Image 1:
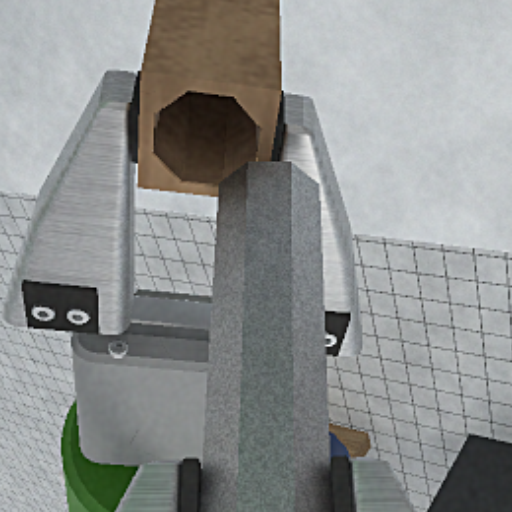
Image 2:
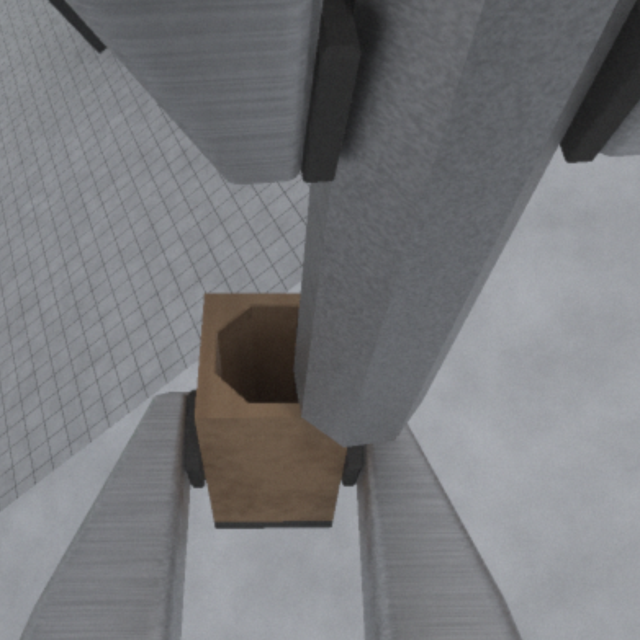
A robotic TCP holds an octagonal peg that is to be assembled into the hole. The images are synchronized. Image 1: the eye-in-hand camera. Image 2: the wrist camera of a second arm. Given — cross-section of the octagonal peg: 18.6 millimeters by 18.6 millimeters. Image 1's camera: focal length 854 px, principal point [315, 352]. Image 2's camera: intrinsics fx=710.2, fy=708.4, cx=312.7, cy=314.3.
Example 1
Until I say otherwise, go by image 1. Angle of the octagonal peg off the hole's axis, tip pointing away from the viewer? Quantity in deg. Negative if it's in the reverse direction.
-8.1
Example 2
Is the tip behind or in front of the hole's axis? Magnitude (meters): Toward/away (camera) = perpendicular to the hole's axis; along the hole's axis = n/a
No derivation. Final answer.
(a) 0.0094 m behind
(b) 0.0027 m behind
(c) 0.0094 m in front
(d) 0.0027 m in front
a
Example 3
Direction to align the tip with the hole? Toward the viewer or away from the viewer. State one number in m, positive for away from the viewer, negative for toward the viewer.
-0.0094
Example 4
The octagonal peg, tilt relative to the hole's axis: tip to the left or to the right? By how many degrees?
0.0°
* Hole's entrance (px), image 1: [206, 141]
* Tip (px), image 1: [269, 199]
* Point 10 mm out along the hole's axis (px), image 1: [203, 173]
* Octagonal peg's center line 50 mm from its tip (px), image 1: [267, 429]
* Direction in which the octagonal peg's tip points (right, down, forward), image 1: [-0.02, -0.82, 0.58]
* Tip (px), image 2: [357, 385]
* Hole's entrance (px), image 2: [274, 351]
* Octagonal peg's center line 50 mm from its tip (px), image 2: [420, 173]
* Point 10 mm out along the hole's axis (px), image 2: [274, 315]
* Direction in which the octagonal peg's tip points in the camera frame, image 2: [-0.06, 0.47, 0.88]
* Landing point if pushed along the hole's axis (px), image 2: [355, 396]
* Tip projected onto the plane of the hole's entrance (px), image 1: [269, 188]
